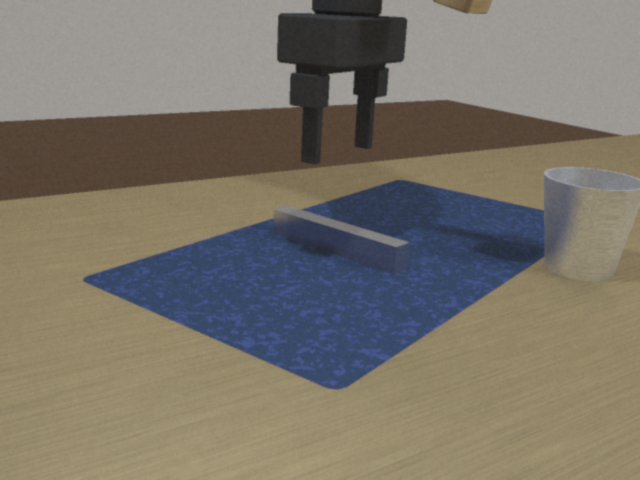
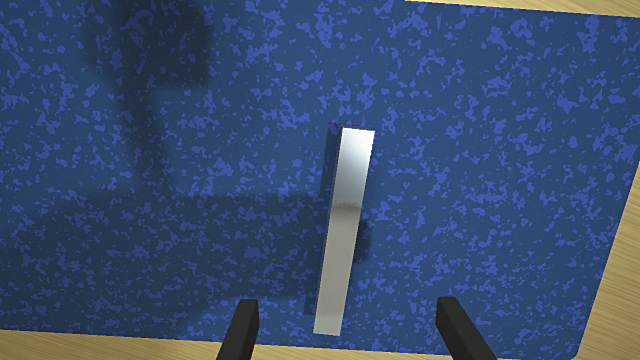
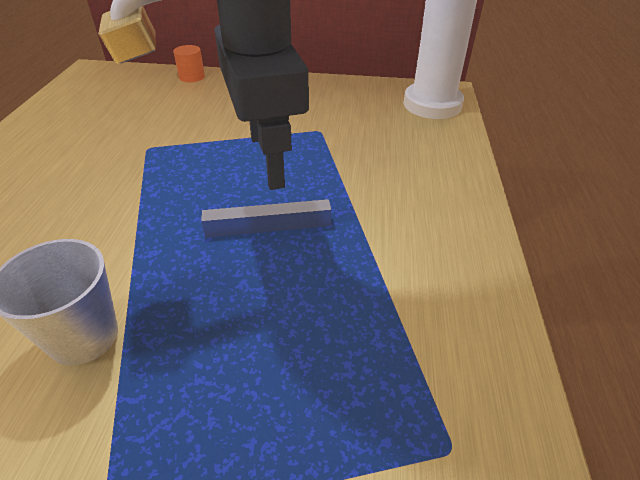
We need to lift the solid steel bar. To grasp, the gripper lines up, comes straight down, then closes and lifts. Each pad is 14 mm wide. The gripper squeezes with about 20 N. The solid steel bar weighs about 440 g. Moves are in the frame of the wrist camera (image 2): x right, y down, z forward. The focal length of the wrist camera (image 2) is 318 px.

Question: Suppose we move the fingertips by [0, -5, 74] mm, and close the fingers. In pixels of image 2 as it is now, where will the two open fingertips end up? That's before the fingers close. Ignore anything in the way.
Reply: [280, 258] and [394, 256]

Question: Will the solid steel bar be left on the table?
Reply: No.

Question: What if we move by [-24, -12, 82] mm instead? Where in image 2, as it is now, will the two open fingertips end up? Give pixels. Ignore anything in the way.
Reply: [246, 246] and [356, 244]

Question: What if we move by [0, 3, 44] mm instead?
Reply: [274, 286] and [407, 284]

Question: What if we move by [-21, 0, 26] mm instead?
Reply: [228, 291] and [376, 289]

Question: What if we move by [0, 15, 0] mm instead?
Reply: [259, 346] and [435, 344]

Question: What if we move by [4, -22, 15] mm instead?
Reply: [274, 252] and [432, 250]

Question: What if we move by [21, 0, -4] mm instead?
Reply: [308, 316] and [489, 314]

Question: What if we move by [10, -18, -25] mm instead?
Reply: [273, 292] and [489, 289]
